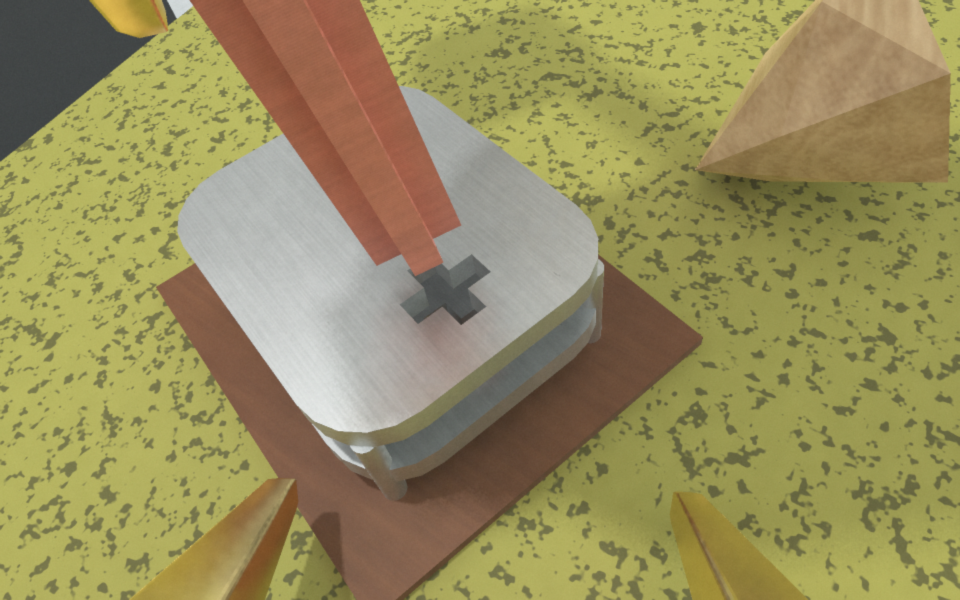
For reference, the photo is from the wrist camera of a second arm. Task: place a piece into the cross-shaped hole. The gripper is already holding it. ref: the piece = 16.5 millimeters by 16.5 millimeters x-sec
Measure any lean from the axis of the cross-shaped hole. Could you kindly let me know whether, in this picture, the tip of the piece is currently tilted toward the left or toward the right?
The tip is tilted toward the right.
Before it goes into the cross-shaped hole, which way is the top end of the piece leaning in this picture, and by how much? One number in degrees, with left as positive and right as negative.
8°
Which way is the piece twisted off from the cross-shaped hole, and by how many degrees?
Clockwise, 18°
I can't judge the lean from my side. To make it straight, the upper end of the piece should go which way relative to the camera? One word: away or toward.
away
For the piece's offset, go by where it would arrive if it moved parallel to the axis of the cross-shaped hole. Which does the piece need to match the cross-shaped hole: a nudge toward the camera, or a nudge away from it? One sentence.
It needs a nudge toward the camera.
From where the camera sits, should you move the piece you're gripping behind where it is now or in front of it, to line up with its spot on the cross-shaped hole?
In front
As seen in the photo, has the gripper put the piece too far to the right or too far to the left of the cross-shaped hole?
It has put it too far to the left.
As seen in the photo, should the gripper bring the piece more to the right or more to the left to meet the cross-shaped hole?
It should bring it more to the right.
